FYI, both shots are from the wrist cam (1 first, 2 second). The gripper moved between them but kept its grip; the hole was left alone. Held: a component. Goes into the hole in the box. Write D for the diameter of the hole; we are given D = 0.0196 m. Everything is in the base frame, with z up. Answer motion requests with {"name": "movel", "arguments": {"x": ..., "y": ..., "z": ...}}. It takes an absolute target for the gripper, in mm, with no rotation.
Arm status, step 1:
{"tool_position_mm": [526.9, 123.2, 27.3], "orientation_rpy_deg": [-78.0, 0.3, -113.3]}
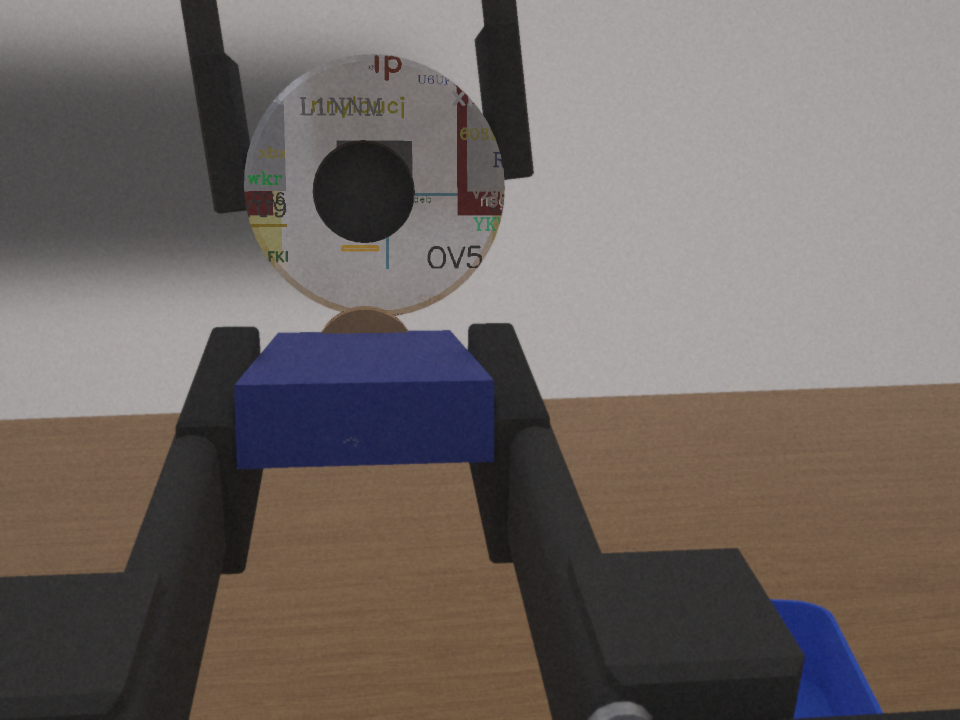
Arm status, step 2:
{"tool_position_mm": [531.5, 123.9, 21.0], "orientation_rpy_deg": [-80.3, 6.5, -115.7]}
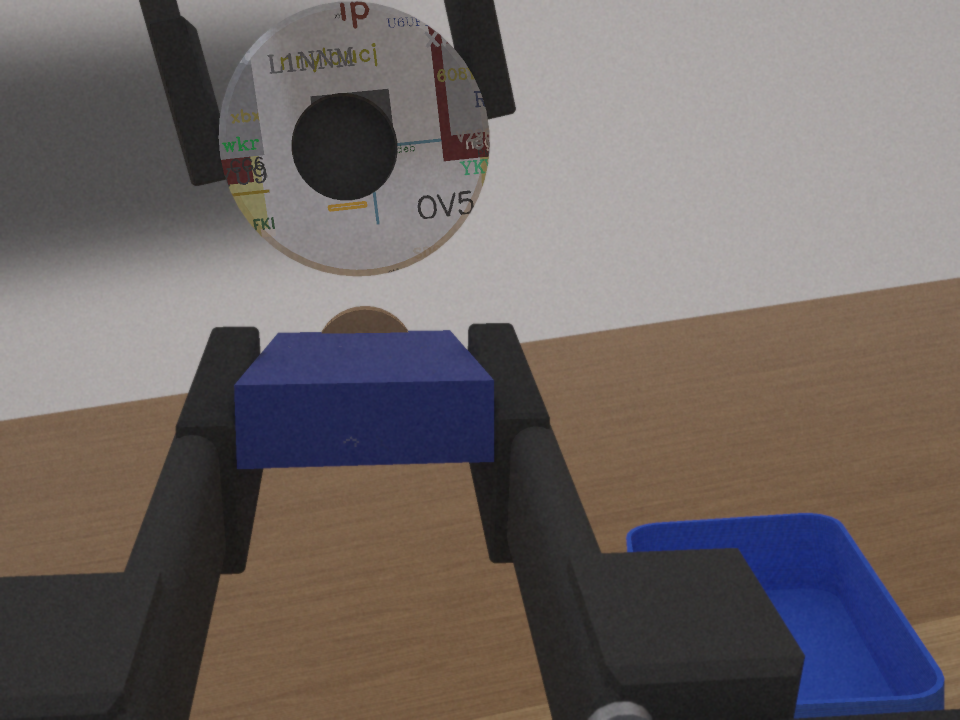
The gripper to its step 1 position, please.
{"name": "movel", "arguments": {"x": 526.9, "y": 123.2, "z": 27.3}}
